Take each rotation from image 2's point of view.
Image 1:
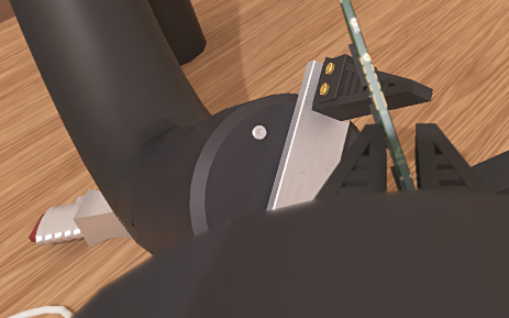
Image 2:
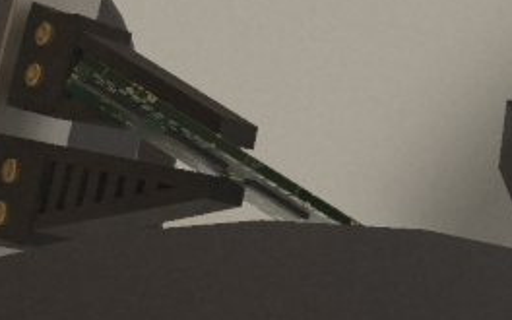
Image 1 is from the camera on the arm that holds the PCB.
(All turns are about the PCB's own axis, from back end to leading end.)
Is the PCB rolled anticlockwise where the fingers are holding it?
no

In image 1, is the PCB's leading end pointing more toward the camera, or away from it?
away
